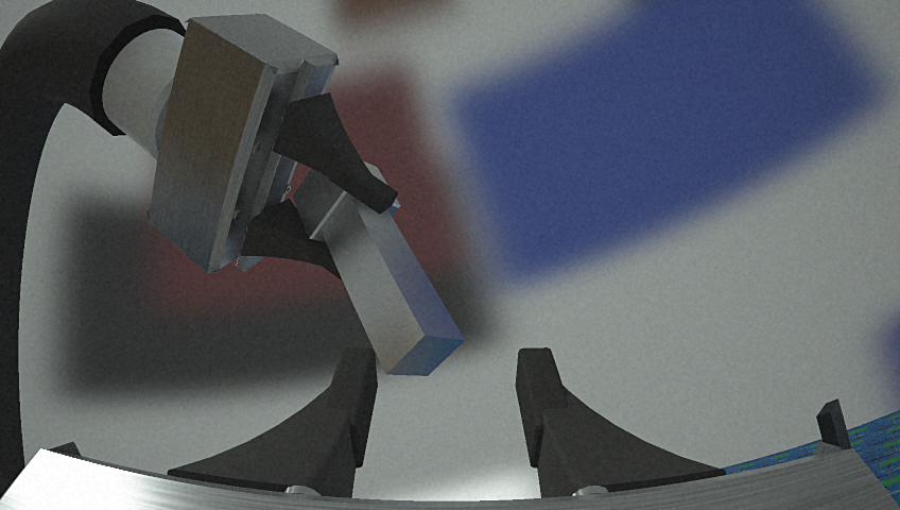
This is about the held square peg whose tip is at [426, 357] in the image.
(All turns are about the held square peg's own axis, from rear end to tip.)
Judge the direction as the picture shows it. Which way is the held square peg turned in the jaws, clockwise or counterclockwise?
clockwise
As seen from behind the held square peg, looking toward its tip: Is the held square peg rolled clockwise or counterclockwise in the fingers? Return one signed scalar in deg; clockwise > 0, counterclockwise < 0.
-14
